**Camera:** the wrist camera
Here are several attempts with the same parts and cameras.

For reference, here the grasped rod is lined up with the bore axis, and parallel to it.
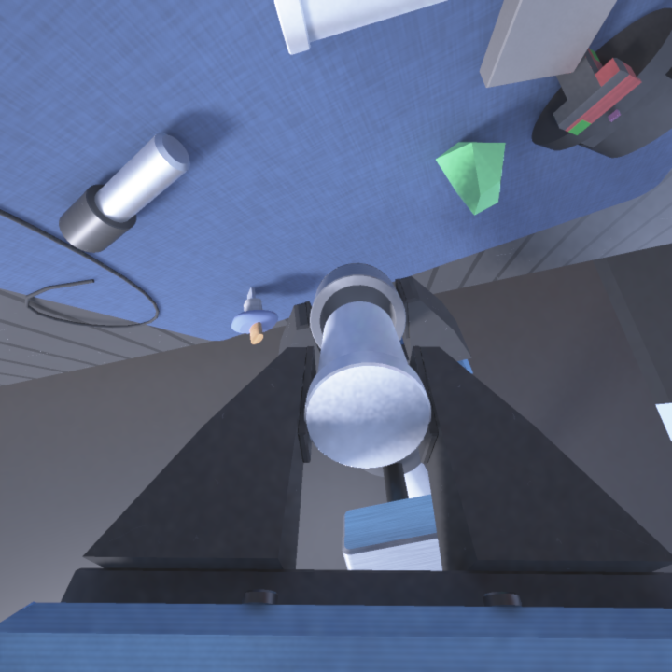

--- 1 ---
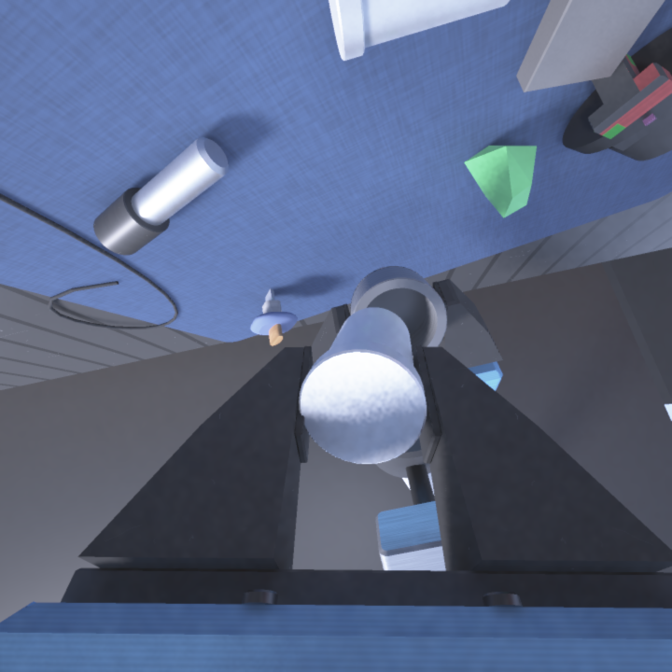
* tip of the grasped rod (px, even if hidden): (374, 340)
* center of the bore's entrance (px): (399, 325)
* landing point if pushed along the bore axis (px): (371, 327)

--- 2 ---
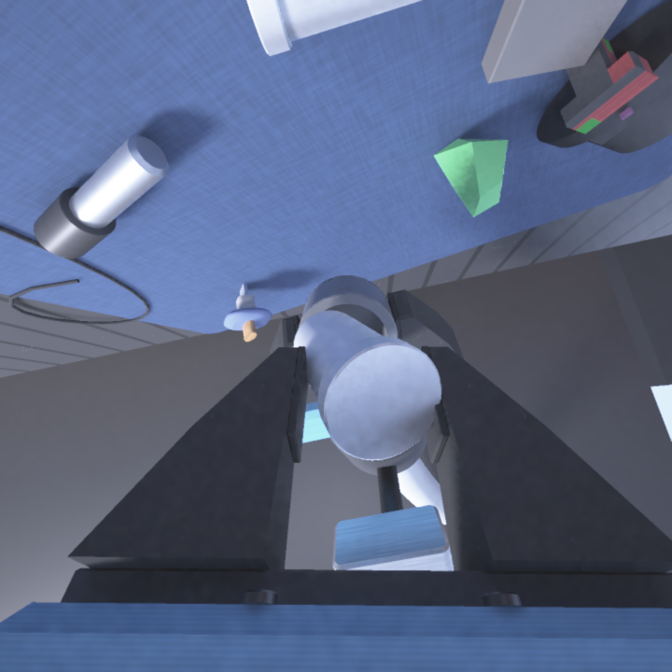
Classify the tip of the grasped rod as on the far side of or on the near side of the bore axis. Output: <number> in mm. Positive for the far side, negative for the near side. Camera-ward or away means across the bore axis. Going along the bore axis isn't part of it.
-1.1
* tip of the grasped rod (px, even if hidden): (327, 344)
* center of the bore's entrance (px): (347, 341)
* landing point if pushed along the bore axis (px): (328, 338)

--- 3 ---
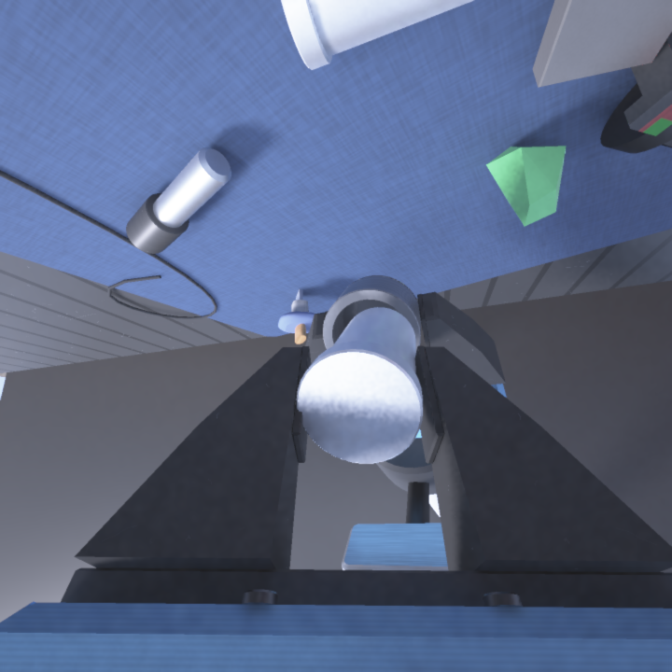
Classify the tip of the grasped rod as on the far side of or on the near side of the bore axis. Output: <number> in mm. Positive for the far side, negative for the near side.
-2.9
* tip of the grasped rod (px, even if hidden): (380, 340)
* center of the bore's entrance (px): (370, 337)
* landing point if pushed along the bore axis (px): (382, 333)

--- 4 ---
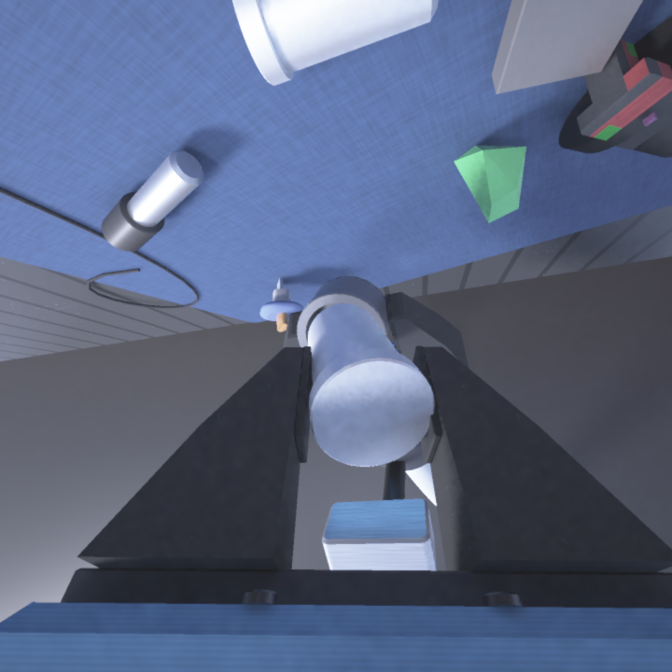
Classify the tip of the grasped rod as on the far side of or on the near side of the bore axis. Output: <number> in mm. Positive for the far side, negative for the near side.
-8.7
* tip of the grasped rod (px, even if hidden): (342, 335)
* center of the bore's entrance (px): (340, 336)
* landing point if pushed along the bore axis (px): (349, 319)

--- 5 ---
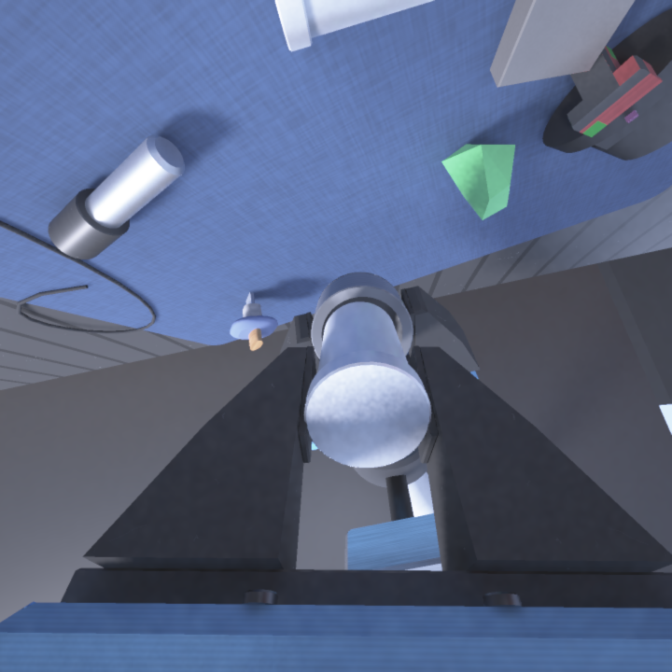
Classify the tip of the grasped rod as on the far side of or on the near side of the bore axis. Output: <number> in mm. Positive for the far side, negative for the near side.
-2.0
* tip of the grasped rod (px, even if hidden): (359, 334)
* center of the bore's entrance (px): (361, 335)
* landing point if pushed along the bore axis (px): (359, 331)

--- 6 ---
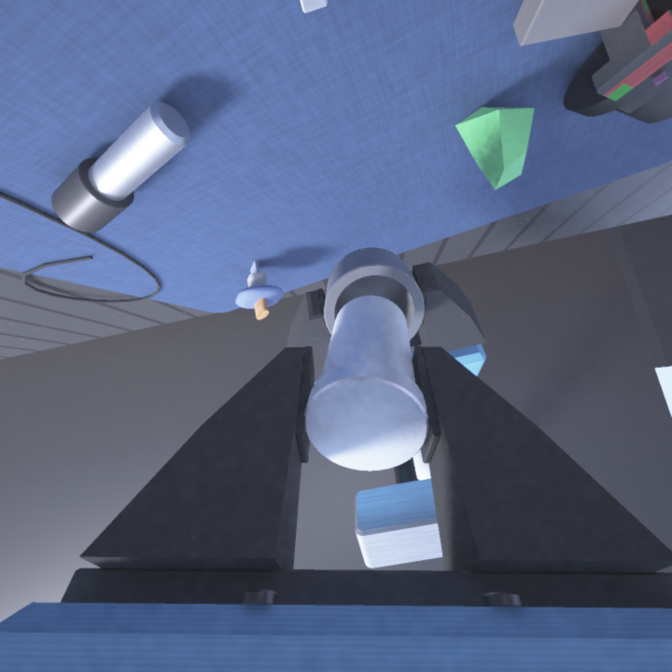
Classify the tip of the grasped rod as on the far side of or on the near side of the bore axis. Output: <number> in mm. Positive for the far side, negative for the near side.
+0.8
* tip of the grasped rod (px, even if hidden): (370, 326)
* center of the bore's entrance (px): (374, 313)
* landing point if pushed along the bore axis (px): (369, 316)

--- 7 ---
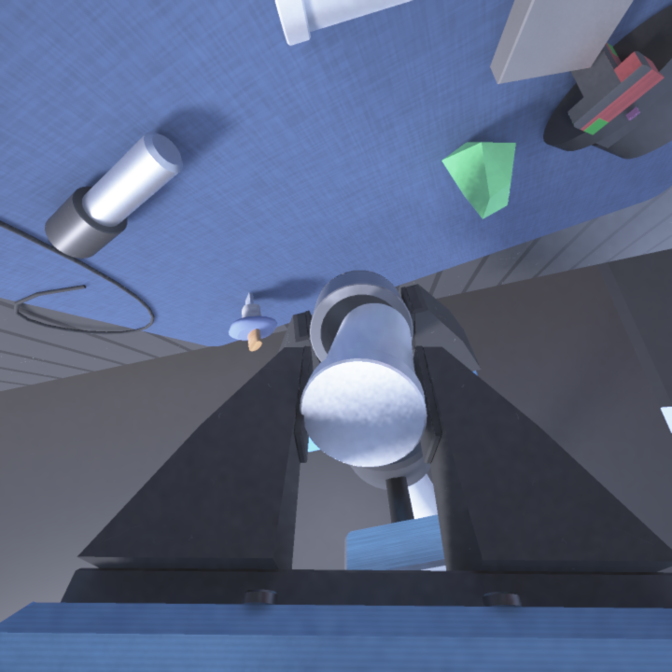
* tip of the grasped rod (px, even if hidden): (374, 335)
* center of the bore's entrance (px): (361, 334)
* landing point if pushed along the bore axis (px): (374, 333)
